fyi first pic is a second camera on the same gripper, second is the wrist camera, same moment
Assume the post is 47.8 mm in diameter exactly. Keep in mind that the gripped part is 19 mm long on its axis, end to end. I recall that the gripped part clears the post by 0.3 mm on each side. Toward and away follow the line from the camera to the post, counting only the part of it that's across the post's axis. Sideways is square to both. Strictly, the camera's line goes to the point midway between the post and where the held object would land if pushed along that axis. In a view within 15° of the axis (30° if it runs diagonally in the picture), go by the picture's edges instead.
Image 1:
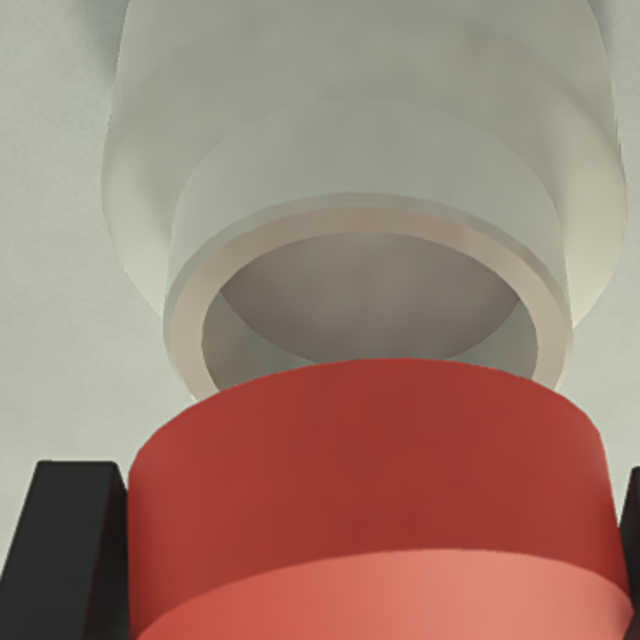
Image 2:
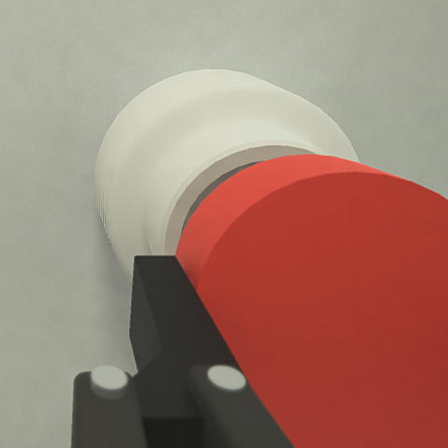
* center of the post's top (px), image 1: (373, 357)
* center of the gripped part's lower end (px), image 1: (373, 488)
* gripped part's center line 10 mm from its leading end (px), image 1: (381, 571)
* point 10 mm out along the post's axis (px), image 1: (373, 425)
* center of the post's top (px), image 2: (267, 244)
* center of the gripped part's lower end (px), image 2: (306, 284)
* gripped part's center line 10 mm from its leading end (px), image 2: (327, 304)
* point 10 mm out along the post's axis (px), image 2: (286, 264)
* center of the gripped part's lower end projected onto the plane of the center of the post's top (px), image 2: (267, 244)
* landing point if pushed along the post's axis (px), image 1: (373, 357)
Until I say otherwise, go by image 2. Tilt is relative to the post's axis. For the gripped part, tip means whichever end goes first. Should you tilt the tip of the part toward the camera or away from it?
toward
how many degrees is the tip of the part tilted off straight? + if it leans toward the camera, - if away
-8.7°
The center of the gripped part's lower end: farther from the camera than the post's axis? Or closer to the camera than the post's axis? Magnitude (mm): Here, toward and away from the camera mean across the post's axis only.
0.0 mm
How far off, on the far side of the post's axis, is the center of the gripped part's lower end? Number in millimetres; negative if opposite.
0.0
